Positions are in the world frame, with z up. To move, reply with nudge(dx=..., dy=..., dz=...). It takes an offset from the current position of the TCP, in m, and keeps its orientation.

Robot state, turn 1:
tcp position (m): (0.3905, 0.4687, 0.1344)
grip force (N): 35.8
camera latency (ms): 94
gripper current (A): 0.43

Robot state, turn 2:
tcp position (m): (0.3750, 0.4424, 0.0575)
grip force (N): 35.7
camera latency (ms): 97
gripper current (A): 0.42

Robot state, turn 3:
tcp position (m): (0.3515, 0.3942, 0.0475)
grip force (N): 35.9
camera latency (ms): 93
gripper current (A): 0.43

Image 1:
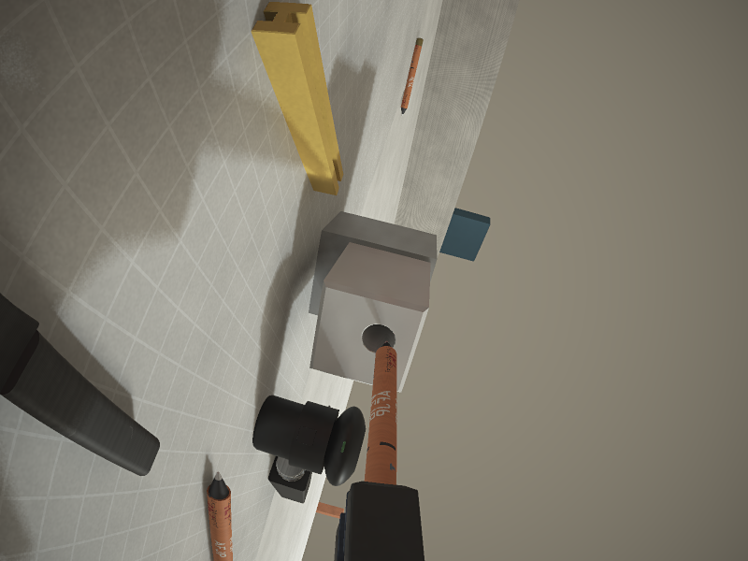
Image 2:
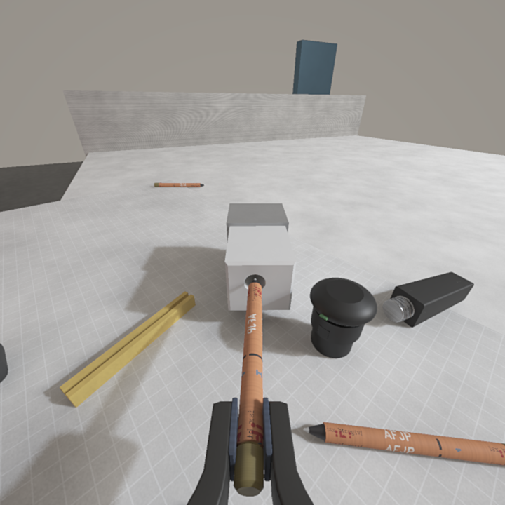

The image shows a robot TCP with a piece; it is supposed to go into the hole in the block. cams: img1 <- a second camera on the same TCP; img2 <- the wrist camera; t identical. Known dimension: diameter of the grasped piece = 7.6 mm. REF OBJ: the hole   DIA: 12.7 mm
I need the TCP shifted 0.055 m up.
nudge(dx=0.0000, dy=0.0000, dz=0.0550)
